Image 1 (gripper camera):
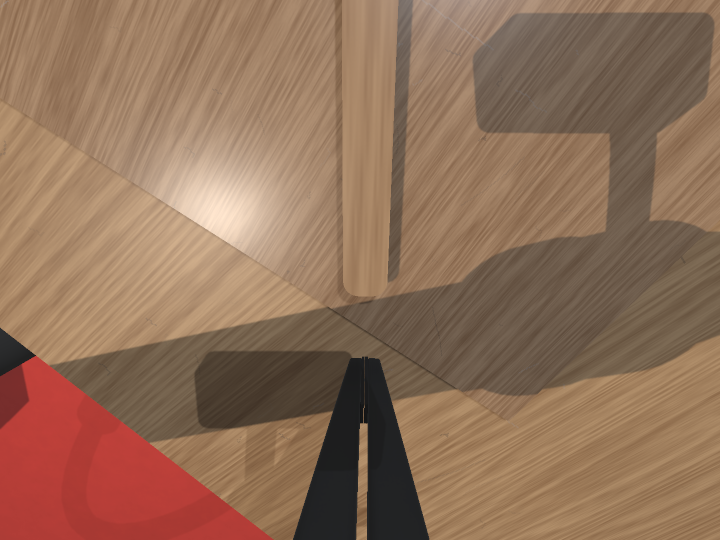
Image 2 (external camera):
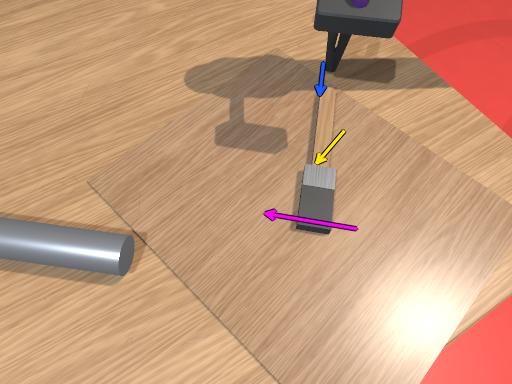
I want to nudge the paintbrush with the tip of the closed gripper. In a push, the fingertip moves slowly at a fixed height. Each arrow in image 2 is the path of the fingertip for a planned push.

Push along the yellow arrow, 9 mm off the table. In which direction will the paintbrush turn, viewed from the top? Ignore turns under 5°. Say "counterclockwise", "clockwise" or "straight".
counterclockwise
